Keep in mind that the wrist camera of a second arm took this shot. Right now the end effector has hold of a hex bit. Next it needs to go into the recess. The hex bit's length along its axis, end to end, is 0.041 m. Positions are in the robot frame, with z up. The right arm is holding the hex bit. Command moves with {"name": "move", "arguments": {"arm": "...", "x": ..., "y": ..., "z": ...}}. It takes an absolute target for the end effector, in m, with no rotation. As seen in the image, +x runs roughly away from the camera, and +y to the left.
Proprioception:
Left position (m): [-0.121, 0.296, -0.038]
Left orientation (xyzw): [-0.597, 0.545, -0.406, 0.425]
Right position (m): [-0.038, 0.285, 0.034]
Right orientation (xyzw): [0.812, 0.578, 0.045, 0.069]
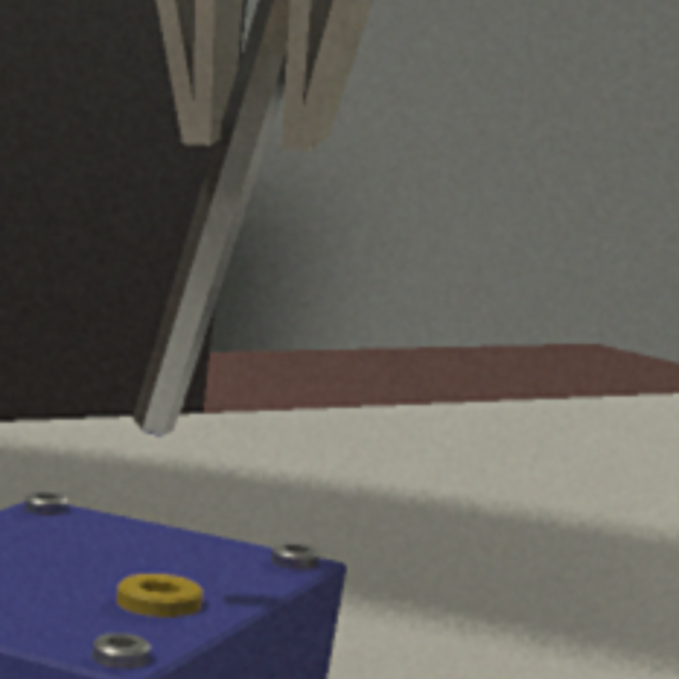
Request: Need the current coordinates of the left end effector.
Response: [-0.121, 0.296, -0.038]

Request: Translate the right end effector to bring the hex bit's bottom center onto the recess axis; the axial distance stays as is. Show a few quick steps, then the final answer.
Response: Now at [-0.038, 0.285, 0.034]
Move by [0.001, -0.003, 0.000]
x: -0.038 + 0.001 = -0.037
y: 0.285 - 0.003 = 0.282
z: 0.034 + 0.000 = 0.034
=> {"name": "move", "arguments": {"arm": "right", "x": -0.037, "y": 0.282, "z": 0.034}}

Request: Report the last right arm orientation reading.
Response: [0.812, 0.578, 0.045, 0.069]

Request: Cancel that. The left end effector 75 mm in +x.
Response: {"name": "move", "arguments": {"arm": "left", "x": -0.046, "y": 0.296, "z": -0.038}}
